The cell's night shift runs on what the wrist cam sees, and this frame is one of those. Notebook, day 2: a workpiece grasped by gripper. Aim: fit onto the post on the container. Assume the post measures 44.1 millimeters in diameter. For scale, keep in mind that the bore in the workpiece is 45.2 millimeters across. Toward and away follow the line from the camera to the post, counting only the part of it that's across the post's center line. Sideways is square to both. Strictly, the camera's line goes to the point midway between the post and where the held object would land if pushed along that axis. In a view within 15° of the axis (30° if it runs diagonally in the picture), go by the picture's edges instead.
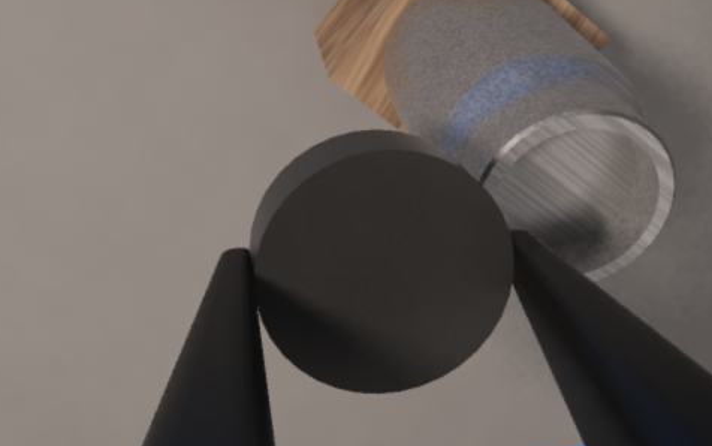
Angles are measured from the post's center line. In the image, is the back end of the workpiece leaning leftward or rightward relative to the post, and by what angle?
Rightward, 6°

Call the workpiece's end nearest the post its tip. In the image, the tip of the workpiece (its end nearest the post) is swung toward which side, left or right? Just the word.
left

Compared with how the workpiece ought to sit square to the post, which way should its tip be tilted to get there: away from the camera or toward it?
Toward it

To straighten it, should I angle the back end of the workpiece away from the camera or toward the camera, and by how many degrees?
Away from the camera, 9 degrees
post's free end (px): [574, 206]
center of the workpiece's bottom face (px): [369, 247]
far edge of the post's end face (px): [605, 277]
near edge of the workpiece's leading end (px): [311, 146]
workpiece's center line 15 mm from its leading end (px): [384, 275]
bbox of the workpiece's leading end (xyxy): [249, 129, 487, 355]
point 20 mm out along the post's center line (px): [610, 255]
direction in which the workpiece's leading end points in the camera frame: [-0.06, -0.31, 0.95]
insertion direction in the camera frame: [-0.05, -0.49, 0.87]
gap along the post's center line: 13.1 mm
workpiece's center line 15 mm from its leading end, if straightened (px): [382, 289]
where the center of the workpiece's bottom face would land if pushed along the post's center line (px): [359, 214]
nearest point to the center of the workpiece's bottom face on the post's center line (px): [597, 237]
